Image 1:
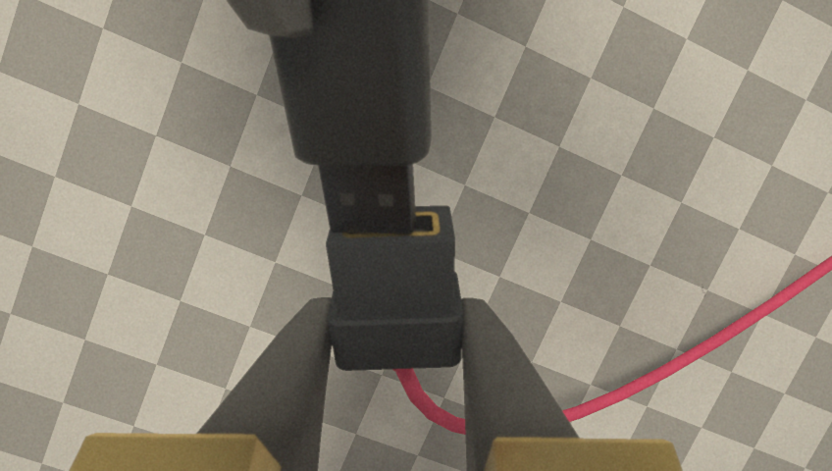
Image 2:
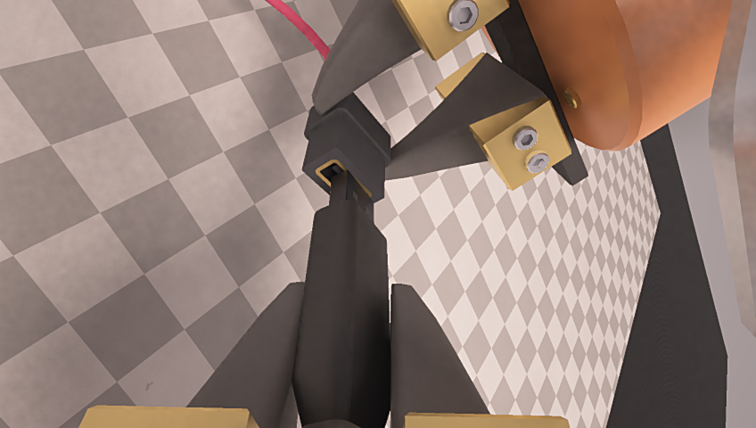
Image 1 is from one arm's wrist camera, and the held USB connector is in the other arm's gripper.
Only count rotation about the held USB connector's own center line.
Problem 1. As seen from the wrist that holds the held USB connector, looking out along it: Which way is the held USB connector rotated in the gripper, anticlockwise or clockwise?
anticlockwise
